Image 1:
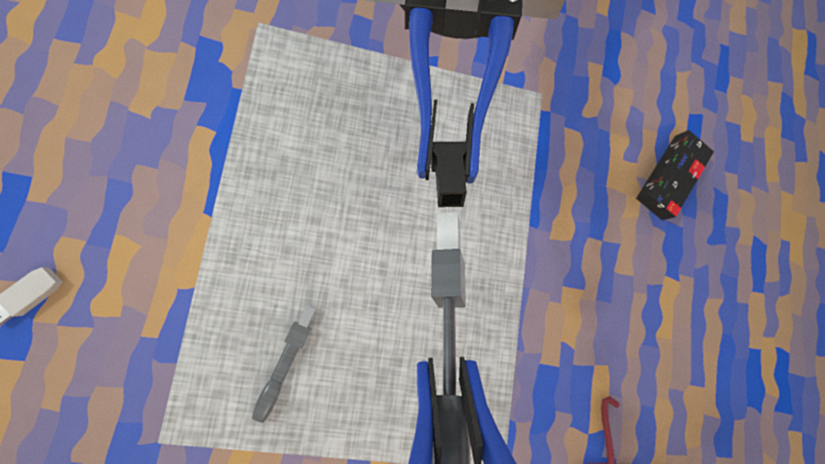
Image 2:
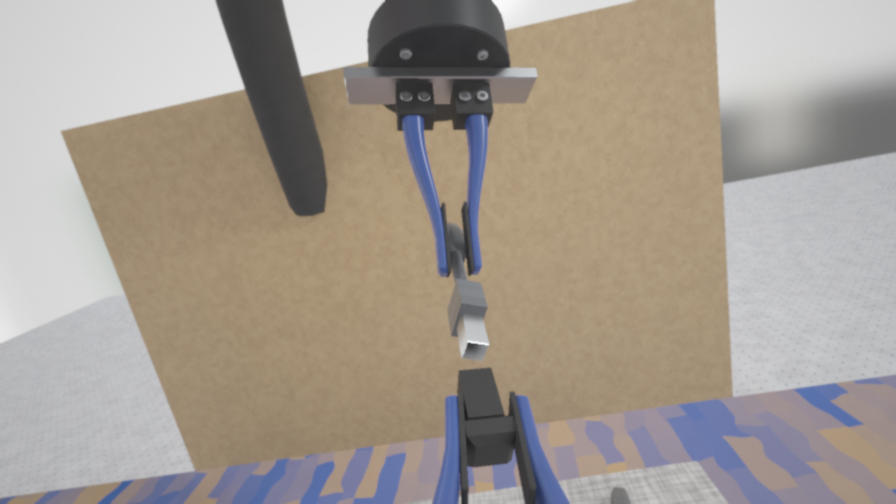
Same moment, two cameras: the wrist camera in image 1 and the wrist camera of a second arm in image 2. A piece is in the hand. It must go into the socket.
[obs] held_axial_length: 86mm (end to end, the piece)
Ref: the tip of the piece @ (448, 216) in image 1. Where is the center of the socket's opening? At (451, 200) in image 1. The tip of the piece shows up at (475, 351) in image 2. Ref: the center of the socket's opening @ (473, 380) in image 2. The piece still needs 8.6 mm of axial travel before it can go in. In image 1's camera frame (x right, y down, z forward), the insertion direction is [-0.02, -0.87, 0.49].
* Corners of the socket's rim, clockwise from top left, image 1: (442, 194), (462, 194), (460, 205), (441, 205)
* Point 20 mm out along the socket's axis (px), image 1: (456, 249)
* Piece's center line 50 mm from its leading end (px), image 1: (449, 367)
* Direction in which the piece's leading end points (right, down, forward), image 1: [0.03, -0.91, 0.41]
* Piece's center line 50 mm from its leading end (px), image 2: (458, 269)
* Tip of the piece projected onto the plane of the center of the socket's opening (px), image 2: (481, 373)
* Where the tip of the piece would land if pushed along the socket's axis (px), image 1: (447, 195)
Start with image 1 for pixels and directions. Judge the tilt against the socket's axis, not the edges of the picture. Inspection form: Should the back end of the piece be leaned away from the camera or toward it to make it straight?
The back end should be leaned 5° toward the camera.
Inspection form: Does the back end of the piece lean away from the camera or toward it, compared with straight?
The back end leans 5° away from the camera.
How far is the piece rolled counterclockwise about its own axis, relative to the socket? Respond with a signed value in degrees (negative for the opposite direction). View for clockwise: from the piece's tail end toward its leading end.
13
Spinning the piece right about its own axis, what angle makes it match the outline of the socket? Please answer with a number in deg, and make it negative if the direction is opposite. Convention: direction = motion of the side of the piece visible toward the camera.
13
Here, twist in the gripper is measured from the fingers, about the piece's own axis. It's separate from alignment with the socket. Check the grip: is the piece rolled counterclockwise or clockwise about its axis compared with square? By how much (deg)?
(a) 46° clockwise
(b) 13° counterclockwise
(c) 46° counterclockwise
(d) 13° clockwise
b
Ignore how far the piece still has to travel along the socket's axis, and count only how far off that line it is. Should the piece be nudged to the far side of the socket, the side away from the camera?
Yes
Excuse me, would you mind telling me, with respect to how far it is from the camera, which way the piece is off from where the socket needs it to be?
Too near the camera
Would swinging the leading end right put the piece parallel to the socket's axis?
No
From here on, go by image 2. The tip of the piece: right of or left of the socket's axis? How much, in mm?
Right, 2.5 mm
